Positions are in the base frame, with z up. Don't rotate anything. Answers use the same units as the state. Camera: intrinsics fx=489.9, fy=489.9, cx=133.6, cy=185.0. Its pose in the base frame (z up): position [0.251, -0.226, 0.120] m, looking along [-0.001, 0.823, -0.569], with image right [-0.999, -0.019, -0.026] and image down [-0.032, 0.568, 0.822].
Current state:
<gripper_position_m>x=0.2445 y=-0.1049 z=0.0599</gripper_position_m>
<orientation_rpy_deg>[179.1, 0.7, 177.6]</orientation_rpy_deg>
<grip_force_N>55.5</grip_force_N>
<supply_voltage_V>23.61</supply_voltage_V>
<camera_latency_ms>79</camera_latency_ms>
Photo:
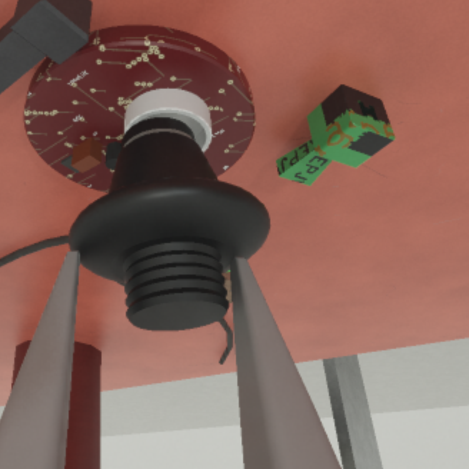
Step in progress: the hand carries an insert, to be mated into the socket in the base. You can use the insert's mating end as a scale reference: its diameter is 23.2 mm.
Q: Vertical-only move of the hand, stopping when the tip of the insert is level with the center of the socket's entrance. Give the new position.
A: x=0.2445 y=-0.1049 z=0.0580
